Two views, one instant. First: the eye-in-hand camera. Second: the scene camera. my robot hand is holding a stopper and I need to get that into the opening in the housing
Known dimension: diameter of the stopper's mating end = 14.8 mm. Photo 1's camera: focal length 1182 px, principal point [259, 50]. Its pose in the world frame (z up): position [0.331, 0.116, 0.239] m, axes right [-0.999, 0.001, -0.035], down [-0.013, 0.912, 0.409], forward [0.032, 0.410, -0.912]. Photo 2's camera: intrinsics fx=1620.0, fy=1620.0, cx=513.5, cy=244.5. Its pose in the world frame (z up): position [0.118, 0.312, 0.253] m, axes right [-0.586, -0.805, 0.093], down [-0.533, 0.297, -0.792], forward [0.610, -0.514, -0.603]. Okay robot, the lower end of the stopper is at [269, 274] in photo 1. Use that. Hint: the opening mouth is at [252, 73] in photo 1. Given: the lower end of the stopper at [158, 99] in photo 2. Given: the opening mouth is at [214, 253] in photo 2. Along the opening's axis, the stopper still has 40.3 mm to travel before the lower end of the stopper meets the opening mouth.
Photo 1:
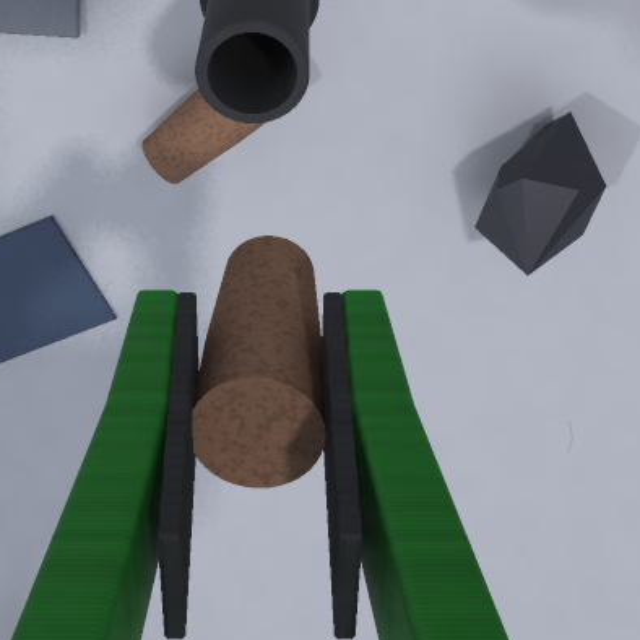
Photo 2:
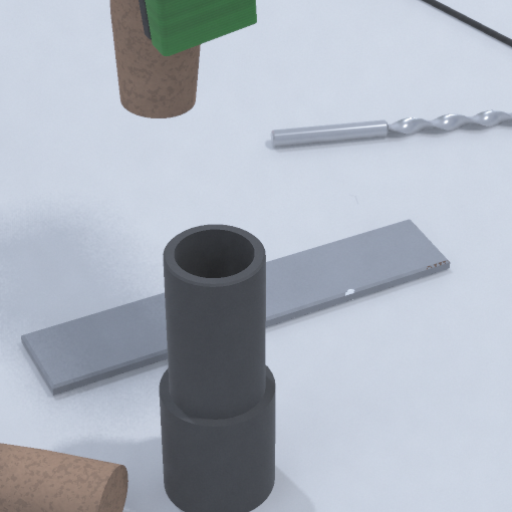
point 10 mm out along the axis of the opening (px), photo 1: [249, 100]
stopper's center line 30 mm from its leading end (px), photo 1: [258, 415]
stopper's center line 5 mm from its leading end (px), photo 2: [157, 73]
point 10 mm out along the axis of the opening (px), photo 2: [213, 210]
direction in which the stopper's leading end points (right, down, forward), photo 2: [-0.11, 0.81, 0.57]
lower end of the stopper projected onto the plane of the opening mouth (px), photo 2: [166, 284]
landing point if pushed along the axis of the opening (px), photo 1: [276, 137]

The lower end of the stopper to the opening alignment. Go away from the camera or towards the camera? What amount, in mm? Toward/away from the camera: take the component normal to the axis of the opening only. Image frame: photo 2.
away, 8.9 mm

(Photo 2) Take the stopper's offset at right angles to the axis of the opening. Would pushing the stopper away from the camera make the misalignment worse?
No

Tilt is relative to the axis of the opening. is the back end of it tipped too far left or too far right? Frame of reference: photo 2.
right

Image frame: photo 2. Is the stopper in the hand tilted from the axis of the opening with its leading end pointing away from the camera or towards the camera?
towards

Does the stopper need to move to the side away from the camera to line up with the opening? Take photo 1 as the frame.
No

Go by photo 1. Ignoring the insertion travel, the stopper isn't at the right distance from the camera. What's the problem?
It's too far from the camera.
